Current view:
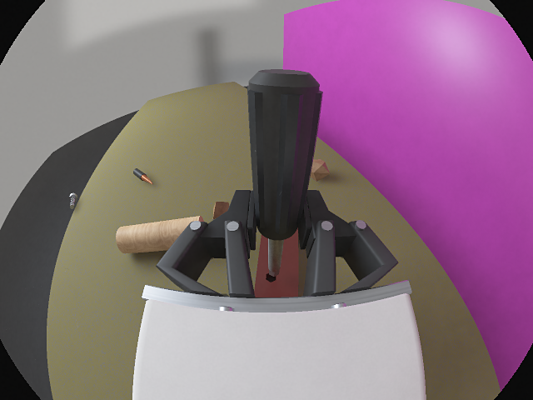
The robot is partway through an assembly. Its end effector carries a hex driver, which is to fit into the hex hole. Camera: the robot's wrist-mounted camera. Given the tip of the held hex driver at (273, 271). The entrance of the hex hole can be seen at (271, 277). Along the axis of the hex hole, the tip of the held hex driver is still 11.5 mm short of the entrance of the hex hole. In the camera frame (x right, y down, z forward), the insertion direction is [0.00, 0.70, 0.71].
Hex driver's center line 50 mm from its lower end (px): (276, 236)
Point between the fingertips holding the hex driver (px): (277, 202)
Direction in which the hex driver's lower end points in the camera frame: [0.00, 0.70, 0.71]
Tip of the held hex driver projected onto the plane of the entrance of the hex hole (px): (273, 277)
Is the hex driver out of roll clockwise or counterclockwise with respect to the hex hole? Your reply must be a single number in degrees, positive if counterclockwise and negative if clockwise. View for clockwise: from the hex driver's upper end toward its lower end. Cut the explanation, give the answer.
5
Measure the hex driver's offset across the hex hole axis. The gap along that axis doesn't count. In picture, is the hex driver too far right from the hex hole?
Yes
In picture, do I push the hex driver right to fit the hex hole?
No
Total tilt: 0°
